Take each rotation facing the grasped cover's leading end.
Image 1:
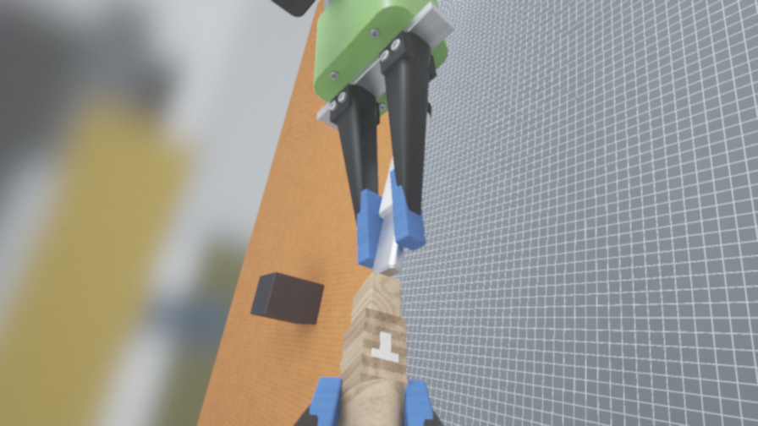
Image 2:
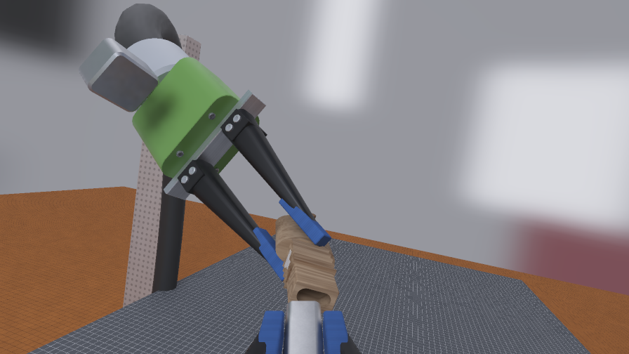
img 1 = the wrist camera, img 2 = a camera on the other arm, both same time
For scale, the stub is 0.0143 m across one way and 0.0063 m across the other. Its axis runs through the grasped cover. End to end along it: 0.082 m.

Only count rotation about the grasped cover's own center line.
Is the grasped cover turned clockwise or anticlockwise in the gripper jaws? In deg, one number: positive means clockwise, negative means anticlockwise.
-22
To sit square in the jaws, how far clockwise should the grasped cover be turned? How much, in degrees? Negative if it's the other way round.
22
